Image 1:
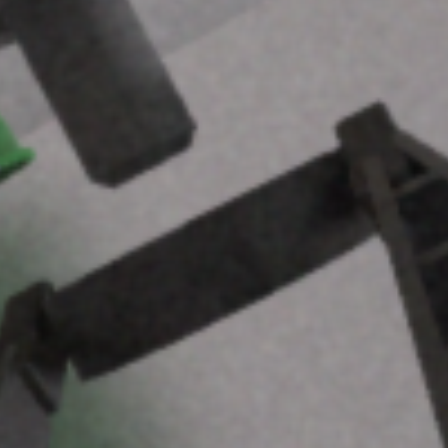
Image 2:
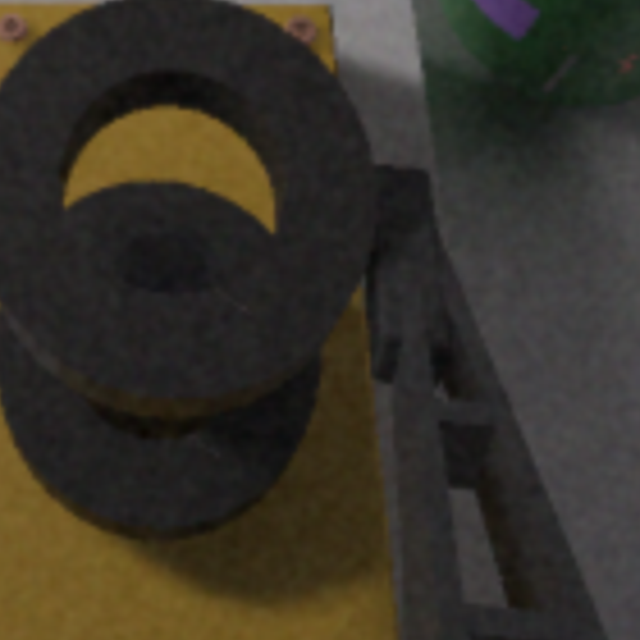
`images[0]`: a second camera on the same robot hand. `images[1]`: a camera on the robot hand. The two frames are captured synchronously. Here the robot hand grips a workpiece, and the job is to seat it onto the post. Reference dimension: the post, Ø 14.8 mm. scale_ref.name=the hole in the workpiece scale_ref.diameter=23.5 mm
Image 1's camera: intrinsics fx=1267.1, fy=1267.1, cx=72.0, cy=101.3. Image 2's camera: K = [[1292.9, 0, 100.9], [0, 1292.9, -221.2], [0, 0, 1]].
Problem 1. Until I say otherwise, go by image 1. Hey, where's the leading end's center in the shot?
[190, 223]
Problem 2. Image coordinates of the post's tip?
[151, 168]
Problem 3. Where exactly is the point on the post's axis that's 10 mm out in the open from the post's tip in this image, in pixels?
[190, 240]
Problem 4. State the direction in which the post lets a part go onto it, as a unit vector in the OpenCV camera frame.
[-0.47, -0.88, 0.09]
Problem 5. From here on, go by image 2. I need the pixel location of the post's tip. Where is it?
[161, 278]
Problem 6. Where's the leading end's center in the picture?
[169, 209]
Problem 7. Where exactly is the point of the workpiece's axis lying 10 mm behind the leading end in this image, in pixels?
[172, 180]
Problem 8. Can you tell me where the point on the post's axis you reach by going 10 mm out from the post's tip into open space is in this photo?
[164, 249]
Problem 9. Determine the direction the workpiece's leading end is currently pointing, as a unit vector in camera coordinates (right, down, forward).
[0.01, 0.58, 0.82]
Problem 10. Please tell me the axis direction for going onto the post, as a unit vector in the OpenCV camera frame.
[0.01, 0.62, 0.78]
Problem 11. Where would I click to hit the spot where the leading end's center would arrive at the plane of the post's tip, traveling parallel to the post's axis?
[166, 234]
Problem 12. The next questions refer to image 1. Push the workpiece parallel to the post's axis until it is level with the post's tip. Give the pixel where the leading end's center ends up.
[158, 165]
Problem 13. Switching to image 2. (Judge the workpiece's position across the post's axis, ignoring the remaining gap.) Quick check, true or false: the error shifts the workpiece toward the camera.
False
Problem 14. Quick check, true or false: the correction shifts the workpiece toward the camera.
True
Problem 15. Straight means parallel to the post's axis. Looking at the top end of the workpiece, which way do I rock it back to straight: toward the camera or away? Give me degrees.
Away from the camera, 3°
